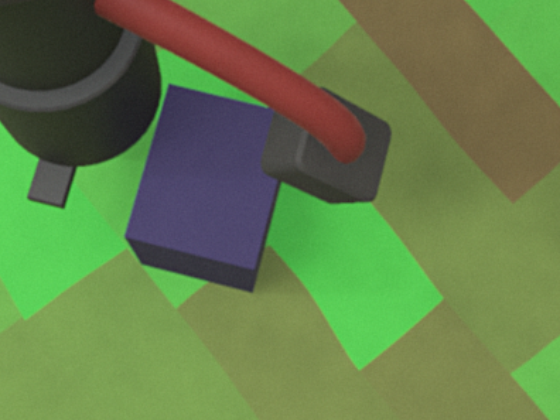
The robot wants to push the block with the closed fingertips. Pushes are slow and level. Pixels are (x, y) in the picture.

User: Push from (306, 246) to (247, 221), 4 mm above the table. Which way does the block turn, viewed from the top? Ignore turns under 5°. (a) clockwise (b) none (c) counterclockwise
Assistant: b
